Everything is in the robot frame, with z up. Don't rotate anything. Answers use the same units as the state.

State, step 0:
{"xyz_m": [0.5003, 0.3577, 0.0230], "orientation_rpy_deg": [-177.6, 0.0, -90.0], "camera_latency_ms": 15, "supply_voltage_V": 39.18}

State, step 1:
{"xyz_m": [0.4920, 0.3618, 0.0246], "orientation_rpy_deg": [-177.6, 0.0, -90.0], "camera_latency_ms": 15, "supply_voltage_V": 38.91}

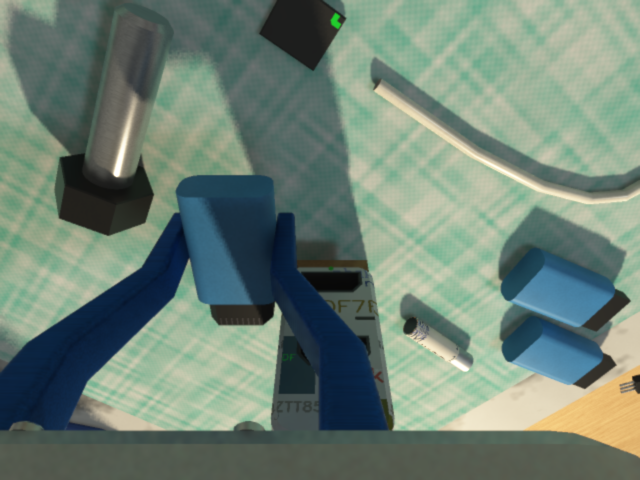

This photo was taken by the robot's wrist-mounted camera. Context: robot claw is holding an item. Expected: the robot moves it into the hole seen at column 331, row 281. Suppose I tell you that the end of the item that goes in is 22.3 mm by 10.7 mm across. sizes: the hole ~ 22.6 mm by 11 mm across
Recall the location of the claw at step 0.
[0.5003, 0.3577, 0.0230]

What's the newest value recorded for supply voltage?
38.91 V

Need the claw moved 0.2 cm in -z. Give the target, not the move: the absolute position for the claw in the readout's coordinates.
[0.4920, 0.3618, 0.0226]
